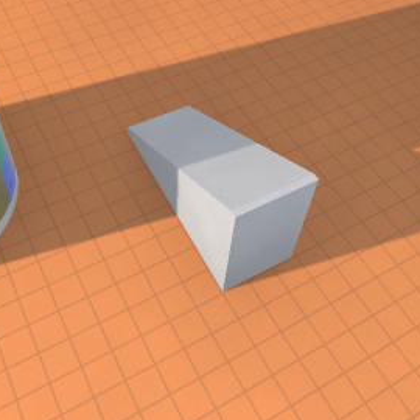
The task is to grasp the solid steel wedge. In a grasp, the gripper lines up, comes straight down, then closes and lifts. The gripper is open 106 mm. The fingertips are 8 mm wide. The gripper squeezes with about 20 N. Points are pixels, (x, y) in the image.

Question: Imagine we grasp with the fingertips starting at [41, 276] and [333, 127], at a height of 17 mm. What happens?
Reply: It's held firmly, and lifts cleanly.
